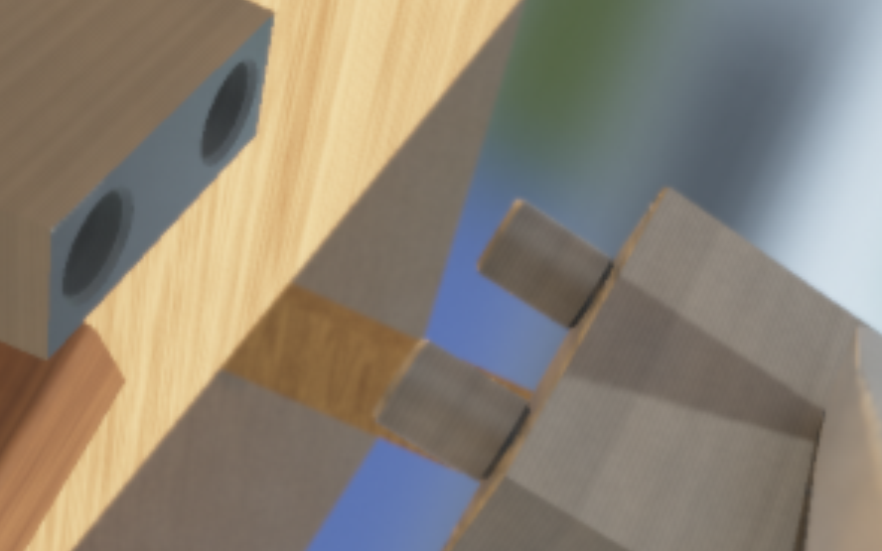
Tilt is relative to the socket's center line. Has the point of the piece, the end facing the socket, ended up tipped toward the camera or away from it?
Toward the camera

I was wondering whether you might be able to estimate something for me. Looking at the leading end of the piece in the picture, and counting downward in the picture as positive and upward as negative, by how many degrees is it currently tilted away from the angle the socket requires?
-8°

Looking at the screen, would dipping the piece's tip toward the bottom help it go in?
Yes

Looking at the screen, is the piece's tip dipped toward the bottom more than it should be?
No
